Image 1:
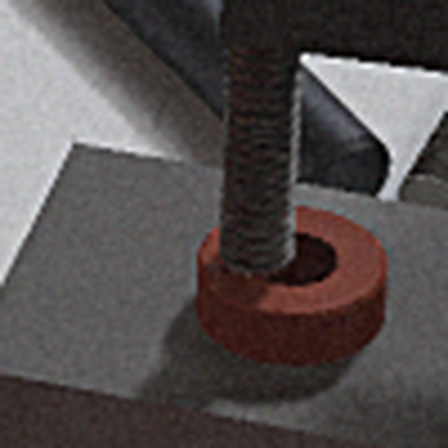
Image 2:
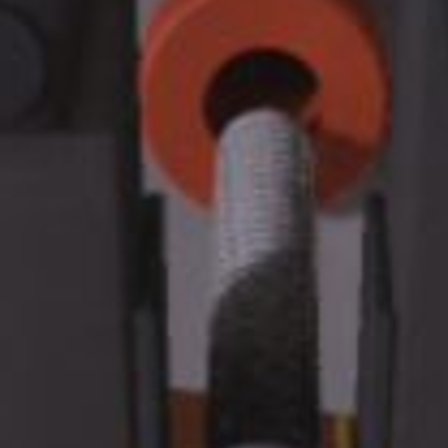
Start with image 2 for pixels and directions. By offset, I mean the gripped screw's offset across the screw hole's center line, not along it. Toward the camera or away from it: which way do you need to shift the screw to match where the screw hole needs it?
Toward
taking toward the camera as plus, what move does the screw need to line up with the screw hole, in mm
+2.9 mm
